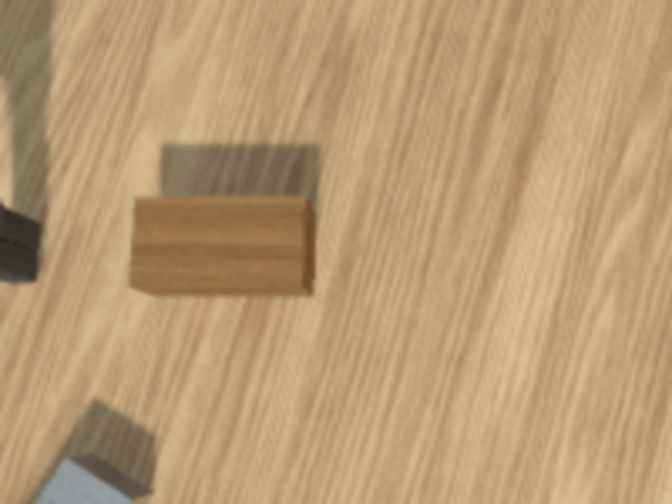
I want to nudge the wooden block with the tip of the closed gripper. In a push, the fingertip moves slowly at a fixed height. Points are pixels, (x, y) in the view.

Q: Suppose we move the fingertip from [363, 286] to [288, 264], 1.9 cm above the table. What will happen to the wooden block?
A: It slides along with almost no turn.
